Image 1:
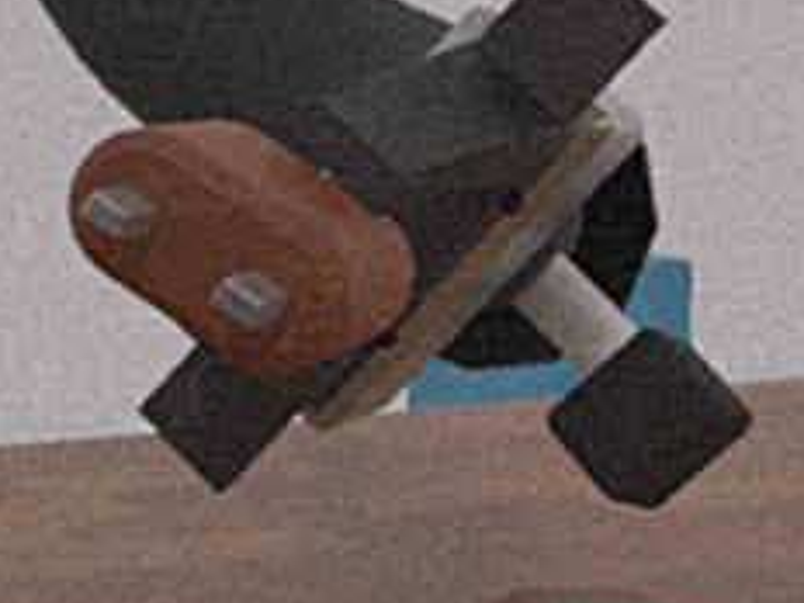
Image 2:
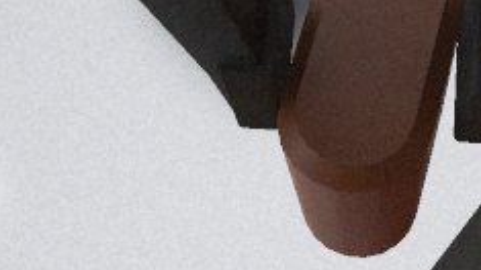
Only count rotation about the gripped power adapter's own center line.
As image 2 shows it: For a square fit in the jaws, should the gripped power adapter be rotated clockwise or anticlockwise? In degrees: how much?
11° anticlockwise
